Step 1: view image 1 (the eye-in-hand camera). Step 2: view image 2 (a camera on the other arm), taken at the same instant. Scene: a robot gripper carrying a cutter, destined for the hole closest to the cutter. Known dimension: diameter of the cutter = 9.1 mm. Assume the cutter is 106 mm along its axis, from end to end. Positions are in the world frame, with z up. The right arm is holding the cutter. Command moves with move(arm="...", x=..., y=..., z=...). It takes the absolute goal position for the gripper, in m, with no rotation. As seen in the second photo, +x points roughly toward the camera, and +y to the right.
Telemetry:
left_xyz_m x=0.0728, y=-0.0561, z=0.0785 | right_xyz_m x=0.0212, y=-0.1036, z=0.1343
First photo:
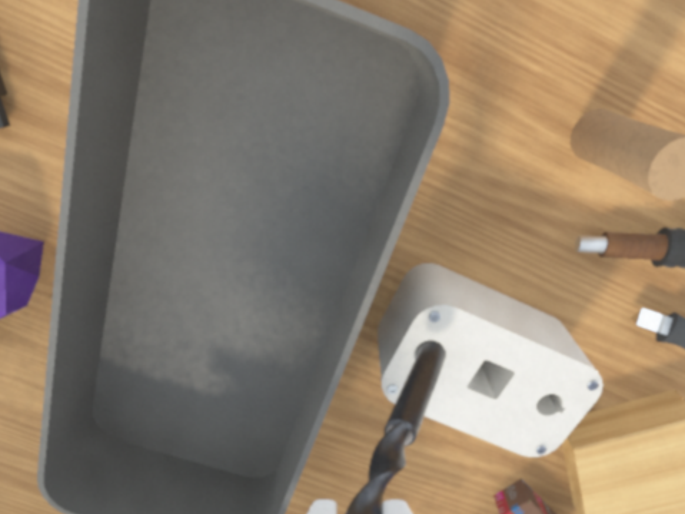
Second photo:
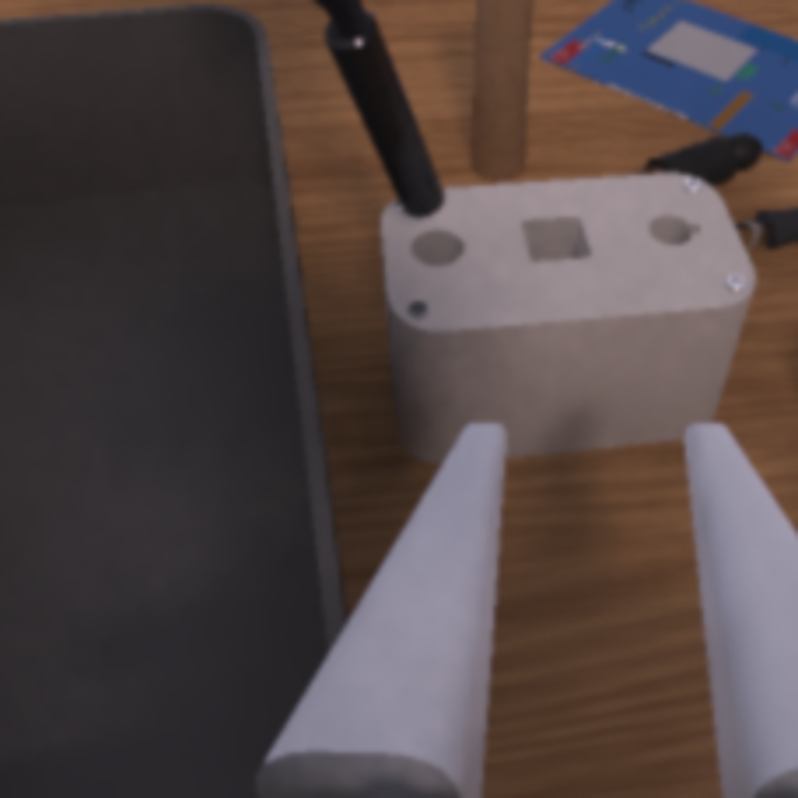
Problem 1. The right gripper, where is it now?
x=0.0212, y=-0.1036, z=0.1343
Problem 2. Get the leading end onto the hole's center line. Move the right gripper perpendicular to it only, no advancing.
move(arm="right", x=0.0251, y=-0.1009, z=0.1343)
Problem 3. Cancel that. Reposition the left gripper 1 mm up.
move(arm="left", x=0.0728, y=-0.0561, z=0.0795)
